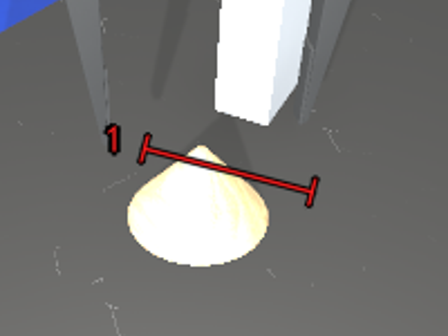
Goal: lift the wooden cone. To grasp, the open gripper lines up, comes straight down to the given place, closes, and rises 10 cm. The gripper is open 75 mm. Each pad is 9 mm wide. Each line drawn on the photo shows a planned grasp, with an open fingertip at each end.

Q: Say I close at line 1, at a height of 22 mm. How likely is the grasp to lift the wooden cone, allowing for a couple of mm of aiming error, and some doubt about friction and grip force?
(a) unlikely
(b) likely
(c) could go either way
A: a
